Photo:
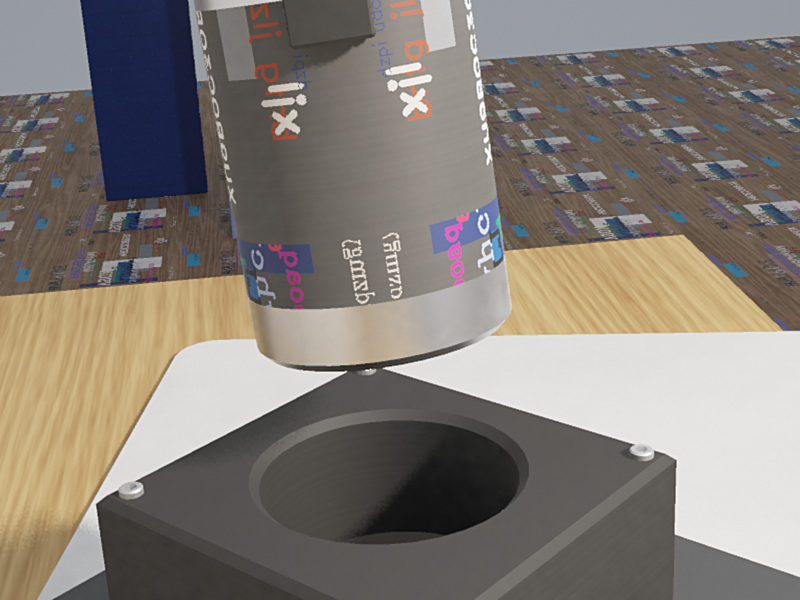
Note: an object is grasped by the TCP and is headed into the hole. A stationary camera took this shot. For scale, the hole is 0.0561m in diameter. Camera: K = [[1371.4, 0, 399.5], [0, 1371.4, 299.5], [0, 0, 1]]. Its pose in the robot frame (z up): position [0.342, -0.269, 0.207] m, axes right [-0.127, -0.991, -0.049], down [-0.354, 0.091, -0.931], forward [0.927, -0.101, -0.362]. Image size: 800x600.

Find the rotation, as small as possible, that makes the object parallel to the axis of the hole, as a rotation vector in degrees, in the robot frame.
[5, -8, 0]
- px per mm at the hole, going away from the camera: 2.2
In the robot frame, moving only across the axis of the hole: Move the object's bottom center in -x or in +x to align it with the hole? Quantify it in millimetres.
-x, 4.8 mm
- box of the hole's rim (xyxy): [259, 412, 519, 539]
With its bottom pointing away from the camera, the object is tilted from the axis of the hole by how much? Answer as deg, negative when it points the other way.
-7
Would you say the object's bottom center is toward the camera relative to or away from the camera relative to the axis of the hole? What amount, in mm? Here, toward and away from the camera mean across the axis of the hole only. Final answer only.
away, 4.9 mm
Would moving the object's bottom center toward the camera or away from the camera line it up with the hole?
toward
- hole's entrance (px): (388, 470)
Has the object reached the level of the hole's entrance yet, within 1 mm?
no
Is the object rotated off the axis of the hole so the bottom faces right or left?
right
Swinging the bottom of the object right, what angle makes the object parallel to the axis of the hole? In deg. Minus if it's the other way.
-6
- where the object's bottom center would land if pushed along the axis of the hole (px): (392, 459)
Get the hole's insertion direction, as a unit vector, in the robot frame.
[0.00, 0.00, -1.00]
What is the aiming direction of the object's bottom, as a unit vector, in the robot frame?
[-0.13, -0.08, -0.99]
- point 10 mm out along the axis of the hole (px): (386, 428)
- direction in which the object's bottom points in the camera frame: [0.15, 0.96, 0.24]
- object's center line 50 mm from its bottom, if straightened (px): (372, 99)
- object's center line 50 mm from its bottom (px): (347, 96)
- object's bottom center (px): (385, 333)
